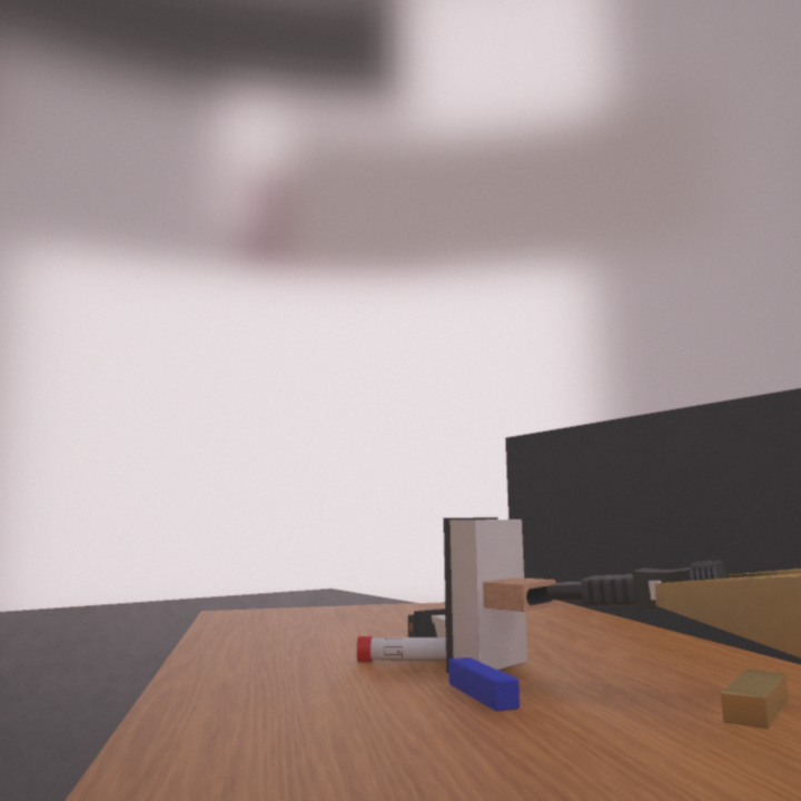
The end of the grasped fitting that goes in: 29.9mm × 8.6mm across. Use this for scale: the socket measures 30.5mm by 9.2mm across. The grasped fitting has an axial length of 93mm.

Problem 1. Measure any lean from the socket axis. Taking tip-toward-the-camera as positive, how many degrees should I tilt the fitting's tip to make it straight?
-12 degrees

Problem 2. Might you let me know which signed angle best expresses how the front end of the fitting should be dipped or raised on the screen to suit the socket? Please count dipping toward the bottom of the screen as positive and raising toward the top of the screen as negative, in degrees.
-5°

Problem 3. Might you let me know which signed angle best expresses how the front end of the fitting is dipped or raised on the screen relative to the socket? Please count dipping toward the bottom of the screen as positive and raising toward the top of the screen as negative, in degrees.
+5°

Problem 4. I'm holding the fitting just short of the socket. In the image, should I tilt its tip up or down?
Up

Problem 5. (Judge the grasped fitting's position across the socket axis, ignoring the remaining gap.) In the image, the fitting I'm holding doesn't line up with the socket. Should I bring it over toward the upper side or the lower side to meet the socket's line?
lower
